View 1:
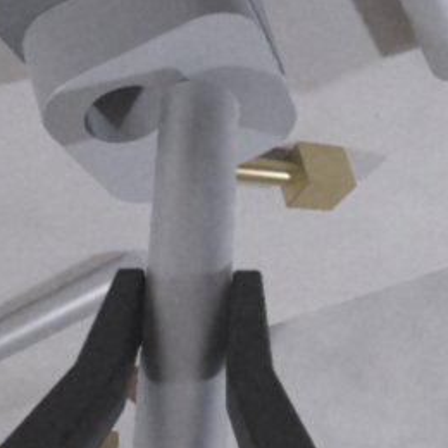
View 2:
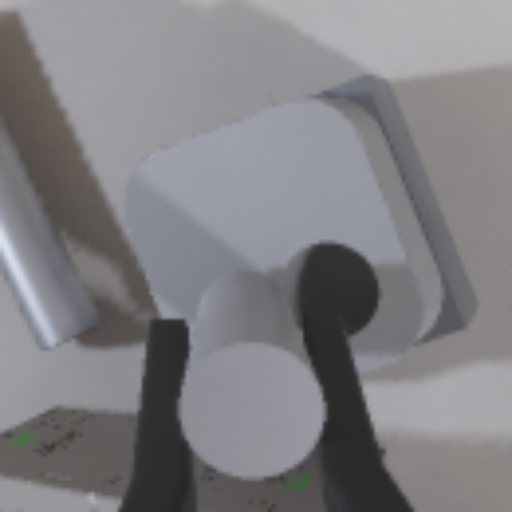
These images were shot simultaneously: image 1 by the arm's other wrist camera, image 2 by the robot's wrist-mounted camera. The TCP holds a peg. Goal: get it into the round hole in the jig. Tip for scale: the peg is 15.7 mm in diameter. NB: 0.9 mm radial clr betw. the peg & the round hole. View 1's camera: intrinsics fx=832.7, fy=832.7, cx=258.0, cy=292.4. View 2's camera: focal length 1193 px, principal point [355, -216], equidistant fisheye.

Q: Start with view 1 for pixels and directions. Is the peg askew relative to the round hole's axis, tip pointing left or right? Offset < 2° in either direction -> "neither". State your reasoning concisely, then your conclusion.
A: Tip at [199, 105]
50 mm back along its center line: [186, 338]
If it were straight, that would be at [279, 324]
The difference has a component of 93.0 px left
At about 5.71 px/mm, that's 93.0 / 5.71 = 16.3 mm
Its rear end leans asin(16.3 / 50) = 19° that way, so its tip points right
Answer: Right
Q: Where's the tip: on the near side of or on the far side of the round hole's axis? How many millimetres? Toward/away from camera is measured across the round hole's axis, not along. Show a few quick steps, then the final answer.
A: View 1: tip at [199, 105], round hole at [127, 115]
View 2: tip at [244, 314], round hole at [329, 291]
Let g be the gap along the axis, d the offset away from view 1's camera, and s the offset to the right in view 1
s ≈ 14.4 mm
In view 1 it looks 2.1 mm out along the axis: 0.79 g + 0.62 d - 0.03 s = 2.1
In view 2 it looks -4.2 mm across the axis (down is positive): -0.92 d - 0.39 s = -4.2
Solving: g = 4.4 mm, d = -1.5 mm
Answer: 1.5 mm to the near side
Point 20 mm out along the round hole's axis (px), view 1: [152, 195]
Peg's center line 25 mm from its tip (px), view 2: [245, 336]
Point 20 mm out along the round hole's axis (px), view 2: [297, 310]
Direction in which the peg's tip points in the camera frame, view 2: [-0.10, 0.30, 0.95]
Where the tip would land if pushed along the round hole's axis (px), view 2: [252, 310]
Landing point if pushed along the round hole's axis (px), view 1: [193, 88]
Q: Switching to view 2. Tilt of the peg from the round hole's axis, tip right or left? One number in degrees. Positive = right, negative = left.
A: -19
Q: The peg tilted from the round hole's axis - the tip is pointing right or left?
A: Left
